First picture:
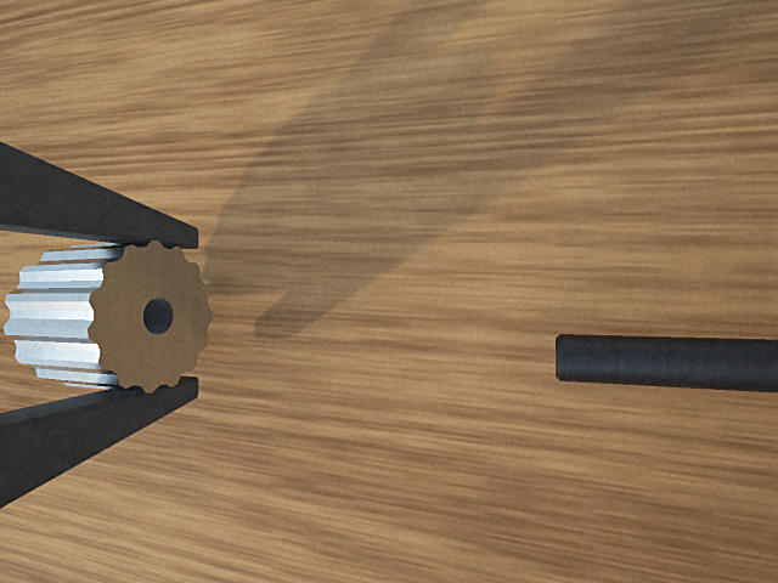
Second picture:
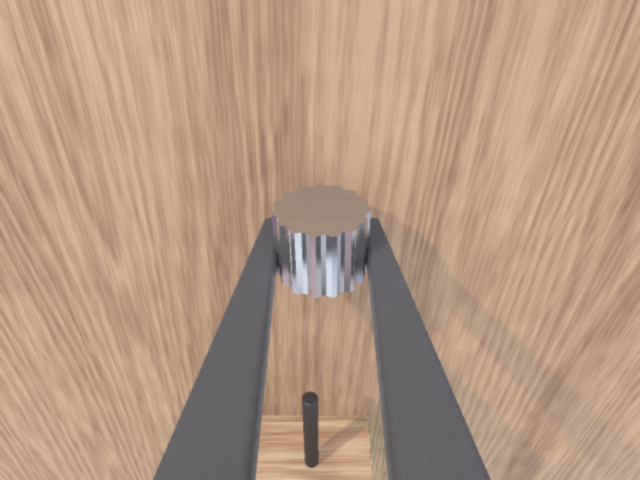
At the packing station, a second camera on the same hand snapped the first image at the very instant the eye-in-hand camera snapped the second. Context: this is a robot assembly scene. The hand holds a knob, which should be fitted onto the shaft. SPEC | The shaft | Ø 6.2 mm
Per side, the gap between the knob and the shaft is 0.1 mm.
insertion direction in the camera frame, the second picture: [0.00, 0.76, 0.65]
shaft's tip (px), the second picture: (310, 397)
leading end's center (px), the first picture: (158, 316)
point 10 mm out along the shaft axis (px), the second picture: (309, 382)
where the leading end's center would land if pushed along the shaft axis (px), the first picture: (555, 323)

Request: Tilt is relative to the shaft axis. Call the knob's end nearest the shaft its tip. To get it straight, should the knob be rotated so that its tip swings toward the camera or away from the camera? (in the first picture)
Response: Away from the camera

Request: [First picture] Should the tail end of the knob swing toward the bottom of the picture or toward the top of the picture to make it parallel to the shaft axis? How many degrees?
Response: 0.0 deg
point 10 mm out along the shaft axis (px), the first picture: (479, 354)
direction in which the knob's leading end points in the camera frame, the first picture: [0.92, -0.01, -0.38]
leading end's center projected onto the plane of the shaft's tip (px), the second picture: (321, 395)
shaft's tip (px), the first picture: (555, 357)

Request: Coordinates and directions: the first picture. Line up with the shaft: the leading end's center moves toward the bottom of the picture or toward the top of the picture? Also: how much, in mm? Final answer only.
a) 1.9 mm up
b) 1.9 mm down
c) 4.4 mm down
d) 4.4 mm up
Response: c

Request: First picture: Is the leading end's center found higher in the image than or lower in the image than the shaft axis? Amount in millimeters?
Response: higher, 4.4 mm
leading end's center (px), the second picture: (321, 267)
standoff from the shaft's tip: 66.3 mm
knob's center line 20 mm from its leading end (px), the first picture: (81, 314)

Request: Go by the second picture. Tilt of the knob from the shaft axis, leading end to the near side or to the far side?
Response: near side

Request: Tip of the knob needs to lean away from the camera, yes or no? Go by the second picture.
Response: Yes
